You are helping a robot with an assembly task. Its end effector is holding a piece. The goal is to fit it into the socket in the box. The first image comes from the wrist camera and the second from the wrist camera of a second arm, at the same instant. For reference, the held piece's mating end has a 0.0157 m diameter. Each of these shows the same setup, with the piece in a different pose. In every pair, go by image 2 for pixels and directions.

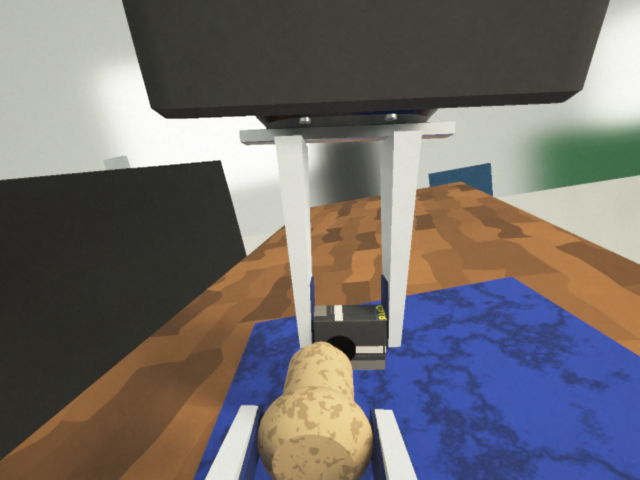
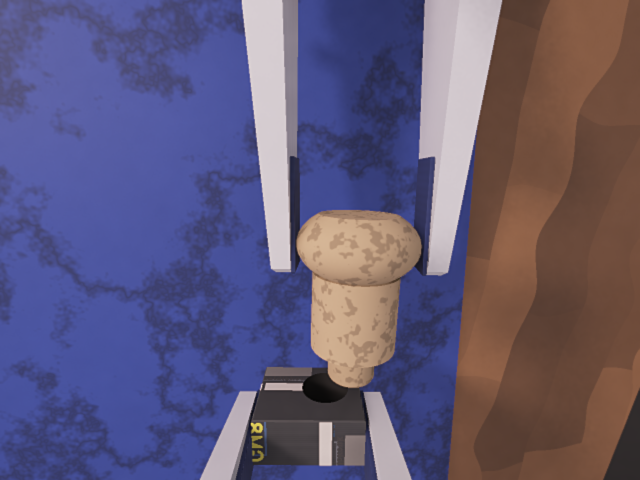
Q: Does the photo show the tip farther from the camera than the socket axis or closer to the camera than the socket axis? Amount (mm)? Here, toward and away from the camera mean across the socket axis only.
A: Closer, 1.2 mm

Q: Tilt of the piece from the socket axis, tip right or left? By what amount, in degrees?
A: Left, 1°

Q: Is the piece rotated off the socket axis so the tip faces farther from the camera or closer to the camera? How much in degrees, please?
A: 0°

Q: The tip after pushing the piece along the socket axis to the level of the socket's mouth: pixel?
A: (350, 390)

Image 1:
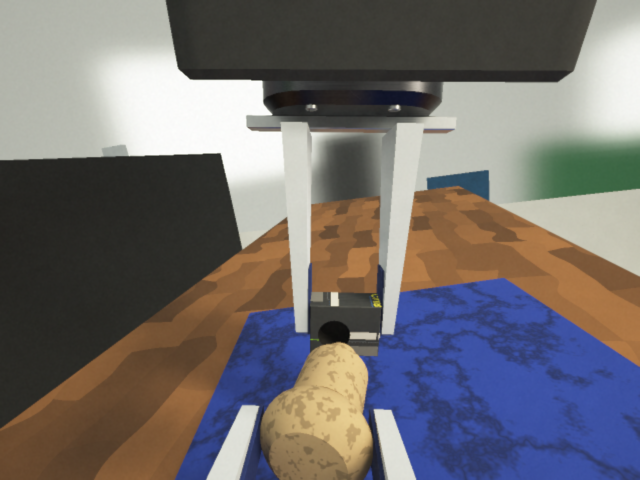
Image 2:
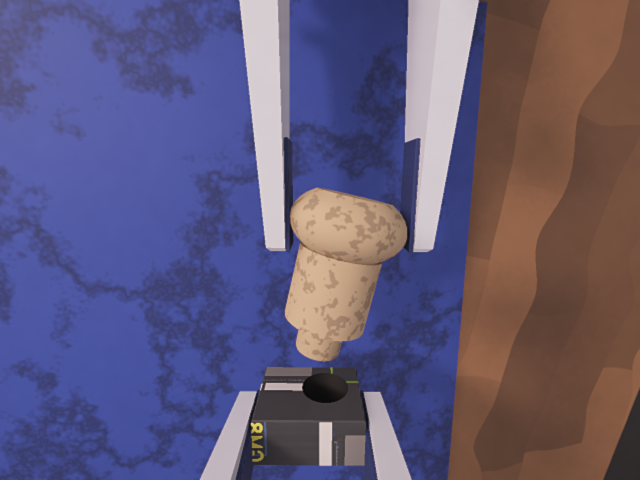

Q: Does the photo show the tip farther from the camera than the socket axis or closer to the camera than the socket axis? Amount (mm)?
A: Farther, 3.0 mm

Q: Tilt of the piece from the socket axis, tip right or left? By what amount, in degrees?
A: Left, 13°

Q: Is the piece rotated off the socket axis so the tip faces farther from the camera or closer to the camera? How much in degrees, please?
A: Closer, 1°

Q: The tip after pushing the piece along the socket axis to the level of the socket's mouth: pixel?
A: (316, 381)
